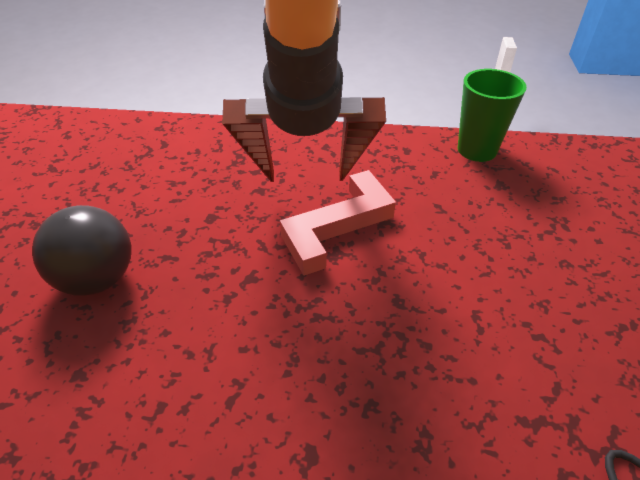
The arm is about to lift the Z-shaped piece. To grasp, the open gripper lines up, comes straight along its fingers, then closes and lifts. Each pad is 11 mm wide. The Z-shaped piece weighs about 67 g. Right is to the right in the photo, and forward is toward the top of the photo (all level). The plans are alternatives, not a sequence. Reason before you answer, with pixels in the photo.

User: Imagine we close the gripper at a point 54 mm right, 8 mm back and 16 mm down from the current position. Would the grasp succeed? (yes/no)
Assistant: Open fingertips: (329, 194) and (393, 193)
Their height above the table: 10 mm
Way in: clear.
The fingers overlap it by 13 mm from their tips.
Width at the pads: 30 mm
Once gripped, the pads press on it head-on.
Weight: about 67 g
Center of mass: (338, 218)
The pads can hold that.
Answer: yes

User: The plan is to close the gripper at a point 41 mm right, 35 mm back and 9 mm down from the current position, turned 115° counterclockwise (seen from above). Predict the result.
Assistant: Open fingertips: (333, 187) and (365, 228)
Their height above the table: 17 mm
Way in: clear.
The fingers overlap it by 6 mm from their tips.
Width at the pads: 21 mm
Once gripped, the pads press on it head-on.
Weight: about 67 g
Center of mass: (338, 218)
The pads can hold that.
Answer: It's held firmly, and lifts cleanly.

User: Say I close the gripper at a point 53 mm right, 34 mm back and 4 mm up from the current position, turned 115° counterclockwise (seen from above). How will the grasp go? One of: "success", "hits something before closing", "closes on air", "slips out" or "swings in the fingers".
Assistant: Open fingertips: (346, 176) and (380, 217)
Their height above the table: 30 mm
Way in: clear.
Between the pads: nothing. They close 8 mm short of it.
Answer: closes on air
